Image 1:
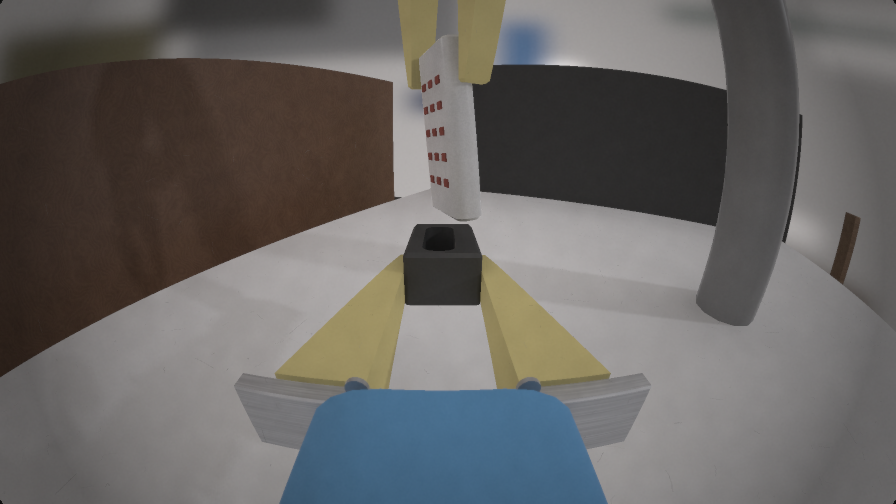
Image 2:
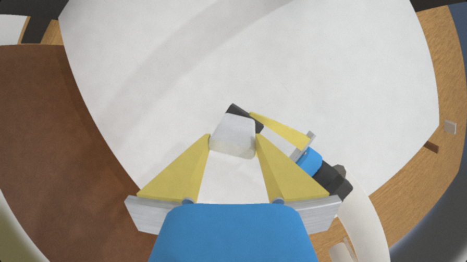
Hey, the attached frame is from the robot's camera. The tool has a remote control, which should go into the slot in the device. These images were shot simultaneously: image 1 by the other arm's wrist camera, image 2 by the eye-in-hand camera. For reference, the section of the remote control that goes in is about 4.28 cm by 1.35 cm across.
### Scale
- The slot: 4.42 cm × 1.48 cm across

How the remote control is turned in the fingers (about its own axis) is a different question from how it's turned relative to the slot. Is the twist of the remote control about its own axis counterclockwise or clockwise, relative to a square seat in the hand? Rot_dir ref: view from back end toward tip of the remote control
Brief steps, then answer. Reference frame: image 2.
Across its tip, its midline runs from (224,116) to (253,123)
Square in the fingers, that would run from (224,119) to (253,120)
So it's rolled about 13° clockwise
=> Clockwise
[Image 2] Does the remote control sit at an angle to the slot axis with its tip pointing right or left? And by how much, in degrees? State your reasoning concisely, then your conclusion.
Tip at (238,120)
50 mm back along its center line: (235,134)
If it were straight, that would be at (235,130)
The difference has a component of 0.6 px left
At about 0.96 px/mm, that's 0.6 / 0.96 = 0.6 mm
Its back end leans asin(0.6 / 50) = 1° that way, so its tip points right
=> Right, 1°
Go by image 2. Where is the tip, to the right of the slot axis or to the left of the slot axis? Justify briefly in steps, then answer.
Tip at (238,120), slot at (241,126)
Gap along the axis ≈ 10.6 mm
Pushed straight in, it lands at (239,118)
Its miss has a component of 2.6 px left
Scale that way ≈ 0.71 px/mm
Offset = 2.6 / 0.71 = 3.7 mm
=> Left
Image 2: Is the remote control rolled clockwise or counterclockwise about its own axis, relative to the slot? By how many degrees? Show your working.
Across its tip, its midline runs from (224,116) to (253,123)
Matched to the slot, that would run from (226,112) to (251,128)
So it's rolled about 19° counterclockwise
=> Counterclockwise, 19°
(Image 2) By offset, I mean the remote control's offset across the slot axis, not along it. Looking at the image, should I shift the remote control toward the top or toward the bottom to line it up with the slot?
Shift it toward the bottom of the image.
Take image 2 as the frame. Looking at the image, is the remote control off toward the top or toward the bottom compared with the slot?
It's off toward the top of the image.
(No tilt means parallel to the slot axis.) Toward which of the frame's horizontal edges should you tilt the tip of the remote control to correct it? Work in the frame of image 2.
Toward the bottom edge
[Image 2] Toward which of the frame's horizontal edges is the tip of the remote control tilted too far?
Toward the top edge
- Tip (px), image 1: (455,212)
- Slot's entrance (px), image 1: (439,237)
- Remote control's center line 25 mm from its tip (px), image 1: (451,163)
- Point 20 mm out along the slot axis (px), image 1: (439,196)
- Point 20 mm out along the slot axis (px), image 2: (241,130)
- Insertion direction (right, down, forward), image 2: [0.10, -0.27, 0.96]
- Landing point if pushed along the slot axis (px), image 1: (454,232)
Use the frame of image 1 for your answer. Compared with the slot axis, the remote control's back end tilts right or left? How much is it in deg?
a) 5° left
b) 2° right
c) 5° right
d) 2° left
a
